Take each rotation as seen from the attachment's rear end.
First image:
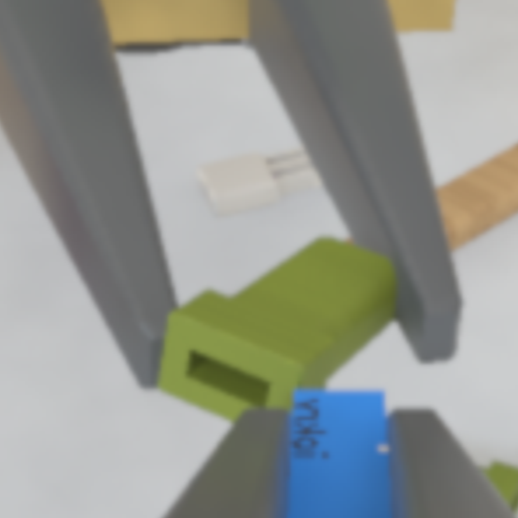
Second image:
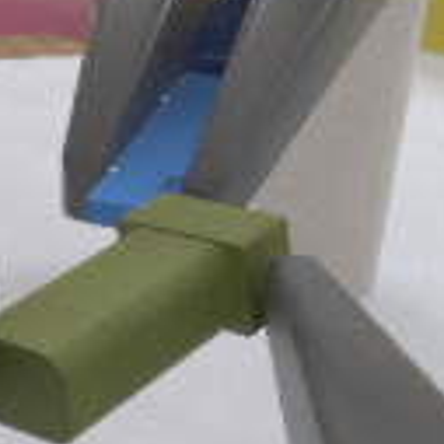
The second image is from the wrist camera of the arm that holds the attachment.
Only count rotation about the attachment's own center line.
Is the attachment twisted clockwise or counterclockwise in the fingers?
counterclockwise

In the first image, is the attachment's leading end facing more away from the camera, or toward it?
toward
